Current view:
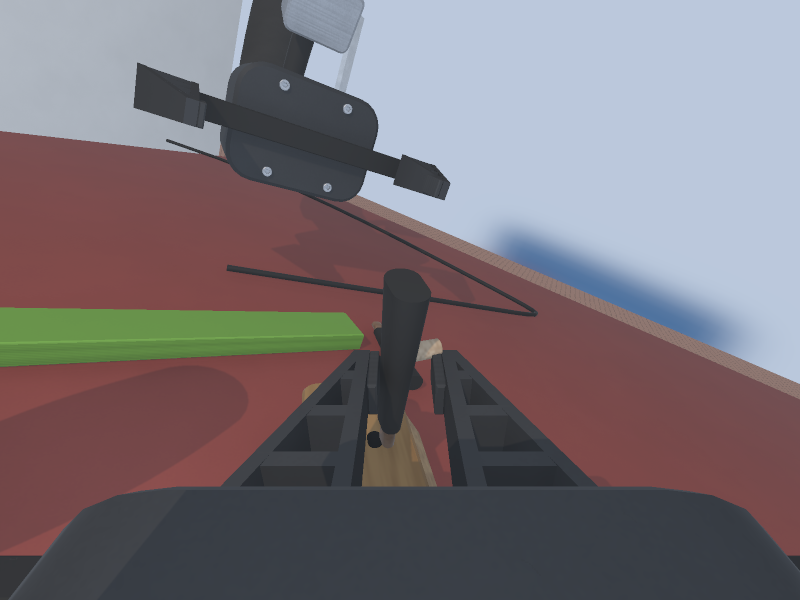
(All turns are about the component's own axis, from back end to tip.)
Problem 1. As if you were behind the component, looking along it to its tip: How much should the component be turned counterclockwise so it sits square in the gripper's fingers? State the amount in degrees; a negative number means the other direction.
-20
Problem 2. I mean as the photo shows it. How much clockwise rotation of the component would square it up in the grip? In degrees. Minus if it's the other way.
20
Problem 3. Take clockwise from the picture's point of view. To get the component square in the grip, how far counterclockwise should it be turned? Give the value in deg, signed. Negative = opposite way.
-20
